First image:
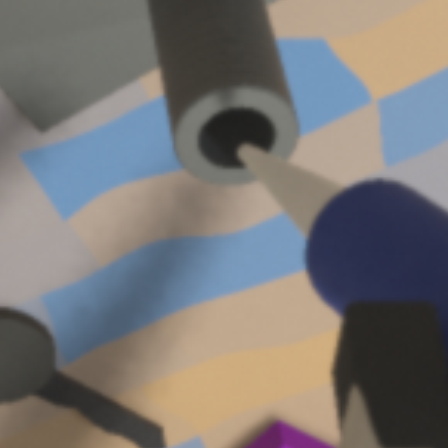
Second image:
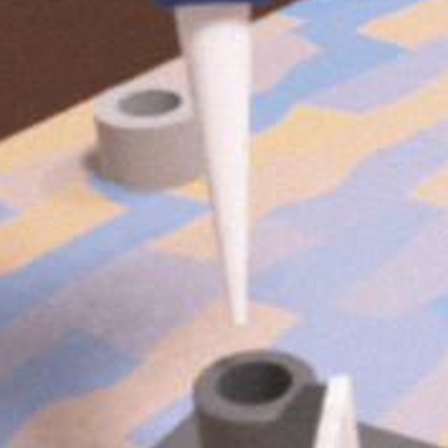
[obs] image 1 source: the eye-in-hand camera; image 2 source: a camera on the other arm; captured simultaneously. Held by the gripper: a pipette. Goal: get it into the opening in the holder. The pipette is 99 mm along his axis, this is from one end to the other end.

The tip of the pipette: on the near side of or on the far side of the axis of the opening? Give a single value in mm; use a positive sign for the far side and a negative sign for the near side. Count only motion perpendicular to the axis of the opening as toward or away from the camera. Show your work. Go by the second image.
The second image: tip at (237, 322), opening at (254, 382)
The first image: tip at (245, 151), opening at (236, 138)
Let g be the gap along the axis, d the offset away from the second image's camera, and s the offset to the right in the second image
s ≈ -1.5 mm
In the second image it looks 8.8 mm out along the axis: 0.82 g + 0.57 d = 8.8
In the first image it looks 2.1 mm out along the axis: 0.62 g - 0.66 d + 0.42 s = 2.1
Solving: g = 8.2 mm, d = 3.6 mm
Final answer: +3.6
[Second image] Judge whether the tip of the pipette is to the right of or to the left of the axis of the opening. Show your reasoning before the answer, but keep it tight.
Tip at (237, 322), opening at (254, 382)
Gap along the axis ≈ 8.1 mm
Pushed straight in, it lands at (243, 369)
Its miss has a component of 10.0 px left
Scale that way ≈ 6.92 px/mm
Offset = 10.0 / 6.92 = 1.4 mm
Final answer: Left
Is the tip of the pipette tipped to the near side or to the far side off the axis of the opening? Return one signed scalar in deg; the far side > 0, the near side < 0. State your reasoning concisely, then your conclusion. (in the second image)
If it were straight, the pipette would be seen about 58° from end-on
It's seen about 83° from end-on
Its back end leans 83 - 58 = 25° to the far side, so its tip points to the near side
Final answer: -25
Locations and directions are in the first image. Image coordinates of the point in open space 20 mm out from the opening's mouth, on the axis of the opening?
(257, 229)
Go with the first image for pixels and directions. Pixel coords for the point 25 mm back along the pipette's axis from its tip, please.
(309, 200)
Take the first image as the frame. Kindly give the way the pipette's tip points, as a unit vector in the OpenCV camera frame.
[-0.22, -0.36, 0.91]
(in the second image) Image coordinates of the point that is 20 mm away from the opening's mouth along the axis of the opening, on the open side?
(241, 263)
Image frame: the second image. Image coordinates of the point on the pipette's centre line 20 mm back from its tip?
(226, 182)
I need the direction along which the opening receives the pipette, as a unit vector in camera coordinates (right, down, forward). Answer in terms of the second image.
[0.02, 0.83, 0.56]
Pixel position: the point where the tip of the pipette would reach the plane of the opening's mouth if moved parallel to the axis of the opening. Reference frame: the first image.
(237, 116)
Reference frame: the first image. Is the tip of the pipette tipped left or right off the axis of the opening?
Left
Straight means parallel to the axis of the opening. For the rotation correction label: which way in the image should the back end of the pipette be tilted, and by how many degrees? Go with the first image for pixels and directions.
Left, 15°
